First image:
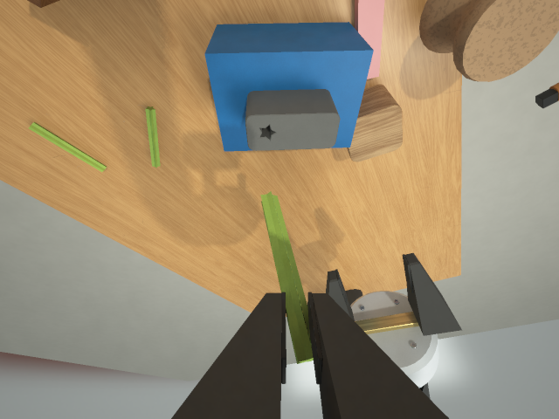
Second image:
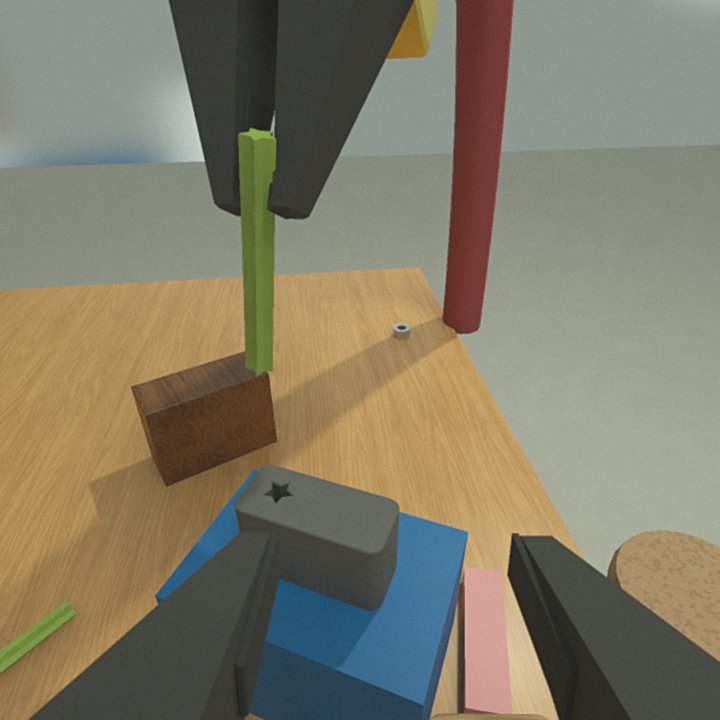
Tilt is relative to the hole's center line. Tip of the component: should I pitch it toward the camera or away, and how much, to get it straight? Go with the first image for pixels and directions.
Away, 4°
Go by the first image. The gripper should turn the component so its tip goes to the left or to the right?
So the tip goes to the right.
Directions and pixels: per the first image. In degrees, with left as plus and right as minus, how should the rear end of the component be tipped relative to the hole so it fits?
+9°
